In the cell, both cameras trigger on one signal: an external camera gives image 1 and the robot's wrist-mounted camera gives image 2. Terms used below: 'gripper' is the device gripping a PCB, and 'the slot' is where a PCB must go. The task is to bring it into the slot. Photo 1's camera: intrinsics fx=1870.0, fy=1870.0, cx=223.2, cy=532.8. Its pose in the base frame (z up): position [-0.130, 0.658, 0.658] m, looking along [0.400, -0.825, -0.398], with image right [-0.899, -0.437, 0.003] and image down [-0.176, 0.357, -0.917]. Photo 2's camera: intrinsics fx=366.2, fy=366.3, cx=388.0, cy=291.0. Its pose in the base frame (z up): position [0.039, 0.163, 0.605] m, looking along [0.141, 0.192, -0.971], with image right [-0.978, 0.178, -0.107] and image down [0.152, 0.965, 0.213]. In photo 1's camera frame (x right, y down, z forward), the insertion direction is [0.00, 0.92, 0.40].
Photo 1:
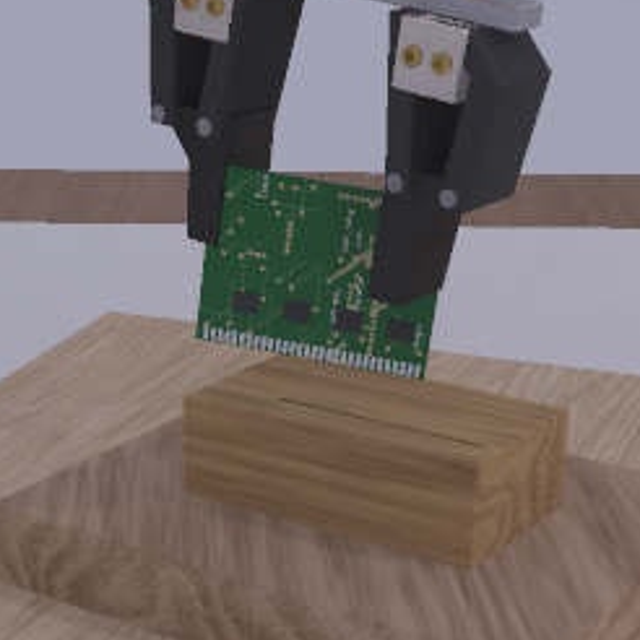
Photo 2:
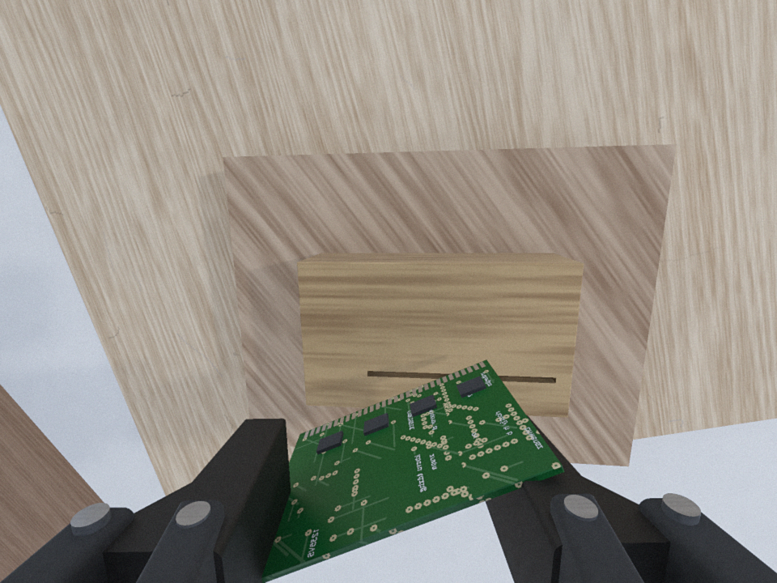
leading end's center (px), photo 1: (308, 358)
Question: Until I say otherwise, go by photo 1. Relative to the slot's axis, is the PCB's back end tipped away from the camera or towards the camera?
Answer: towards
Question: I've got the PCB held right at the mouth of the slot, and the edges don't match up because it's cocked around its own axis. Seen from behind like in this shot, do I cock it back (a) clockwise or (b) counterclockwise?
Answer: a
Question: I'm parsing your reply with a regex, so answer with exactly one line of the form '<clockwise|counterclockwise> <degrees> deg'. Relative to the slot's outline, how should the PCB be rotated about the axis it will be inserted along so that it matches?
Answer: clockwise 23 deg
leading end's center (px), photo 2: (392, 399)
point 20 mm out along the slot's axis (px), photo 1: (381, 350)
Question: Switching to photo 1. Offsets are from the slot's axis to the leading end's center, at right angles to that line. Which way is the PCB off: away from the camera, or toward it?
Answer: away
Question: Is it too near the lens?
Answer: No
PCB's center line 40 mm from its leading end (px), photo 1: (328, 214)
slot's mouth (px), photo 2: (459, 376)
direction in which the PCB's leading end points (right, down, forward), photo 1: [-0.11, 0.89, 0.45]
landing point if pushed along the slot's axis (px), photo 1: (307, 407)
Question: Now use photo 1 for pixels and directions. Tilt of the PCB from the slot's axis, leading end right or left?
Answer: left
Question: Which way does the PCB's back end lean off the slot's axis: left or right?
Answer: right
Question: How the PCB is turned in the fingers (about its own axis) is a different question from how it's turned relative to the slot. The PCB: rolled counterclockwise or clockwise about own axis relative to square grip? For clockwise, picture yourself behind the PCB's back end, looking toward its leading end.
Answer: counterclockwise
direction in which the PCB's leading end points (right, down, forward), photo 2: [-0.01, -0.20, 0.98]
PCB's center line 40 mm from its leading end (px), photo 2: (396, 495)
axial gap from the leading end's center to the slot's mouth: 14.1 mm
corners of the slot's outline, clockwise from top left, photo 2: (369, 370), (554, 377), (553, 383), (369, 376)
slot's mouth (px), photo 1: (378, 421)
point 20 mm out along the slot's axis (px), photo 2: (464, 407)
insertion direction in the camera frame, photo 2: [0.11, -0.21, 0.97]
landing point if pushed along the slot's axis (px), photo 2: (396, 379)
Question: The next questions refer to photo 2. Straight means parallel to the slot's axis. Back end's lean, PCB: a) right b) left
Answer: a
